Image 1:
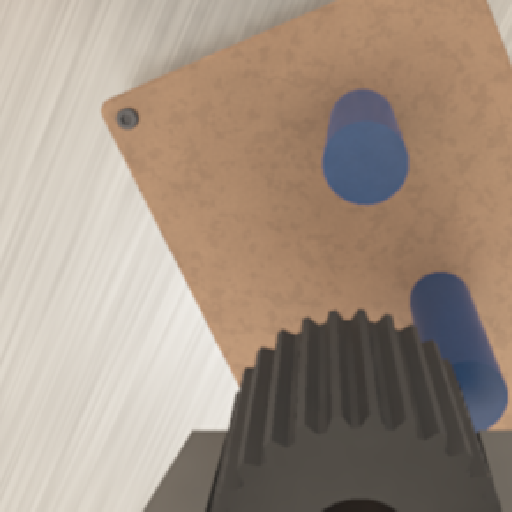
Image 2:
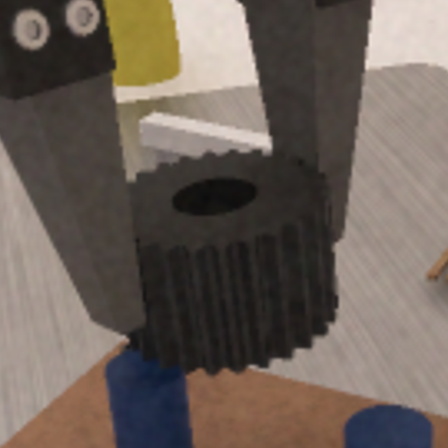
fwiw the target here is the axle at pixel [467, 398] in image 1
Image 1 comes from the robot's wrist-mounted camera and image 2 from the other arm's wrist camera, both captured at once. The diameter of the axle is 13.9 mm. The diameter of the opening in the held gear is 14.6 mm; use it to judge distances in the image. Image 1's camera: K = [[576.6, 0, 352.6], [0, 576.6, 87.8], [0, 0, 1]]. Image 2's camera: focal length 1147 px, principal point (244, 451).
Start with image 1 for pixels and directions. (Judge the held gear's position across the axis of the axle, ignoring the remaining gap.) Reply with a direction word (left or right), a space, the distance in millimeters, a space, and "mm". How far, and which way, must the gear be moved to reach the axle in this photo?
right 20.5 mm

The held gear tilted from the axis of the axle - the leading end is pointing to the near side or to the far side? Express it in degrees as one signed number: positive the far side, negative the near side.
-2

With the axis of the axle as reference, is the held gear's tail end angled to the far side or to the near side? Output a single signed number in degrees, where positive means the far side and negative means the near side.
2

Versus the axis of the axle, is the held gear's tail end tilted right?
yes

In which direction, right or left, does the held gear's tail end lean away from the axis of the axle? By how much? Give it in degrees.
3° right
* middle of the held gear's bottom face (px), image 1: (348, 413)
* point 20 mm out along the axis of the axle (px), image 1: (496, 498)
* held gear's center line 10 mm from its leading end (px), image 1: (351, 461)
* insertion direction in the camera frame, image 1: [0.00, -0.16, 0.99]
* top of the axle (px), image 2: (144, 367)
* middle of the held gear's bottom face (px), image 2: (231, 315)
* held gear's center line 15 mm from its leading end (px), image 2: (220, 240)
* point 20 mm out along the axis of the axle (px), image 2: (131, 263)
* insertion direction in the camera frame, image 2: [0.05, 0.80, 0.60]
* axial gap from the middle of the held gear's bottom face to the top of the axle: 1.3 mm
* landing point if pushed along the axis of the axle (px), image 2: (231, 321)
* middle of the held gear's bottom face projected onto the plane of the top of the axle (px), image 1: (348, 408)
